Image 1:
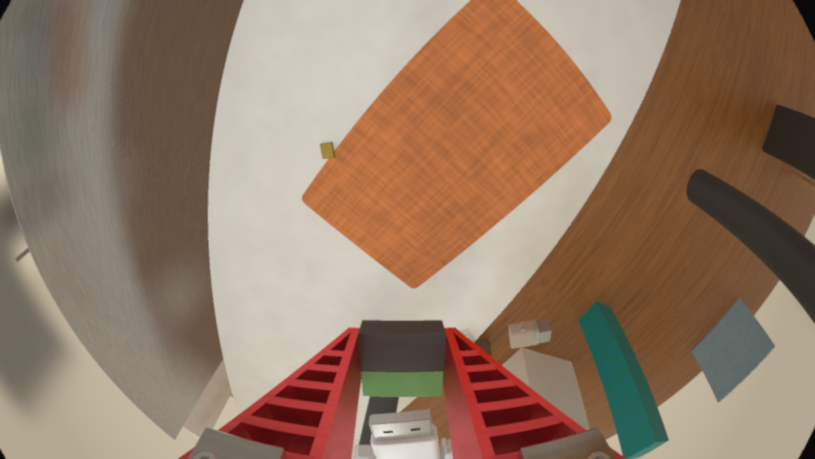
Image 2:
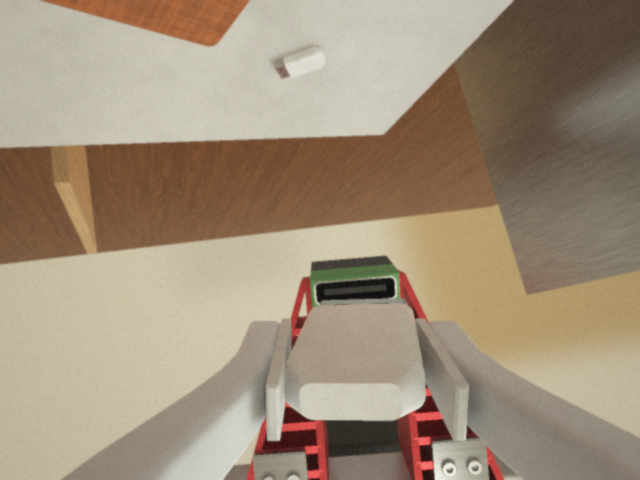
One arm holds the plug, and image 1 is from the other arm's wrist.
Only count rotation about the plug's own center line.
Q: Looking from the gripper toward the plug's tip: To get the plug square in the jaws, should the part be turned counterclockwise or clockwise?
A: Clockwise
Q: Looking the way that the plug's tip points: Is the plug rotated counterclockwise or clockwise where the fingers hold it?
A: Counterclockwise
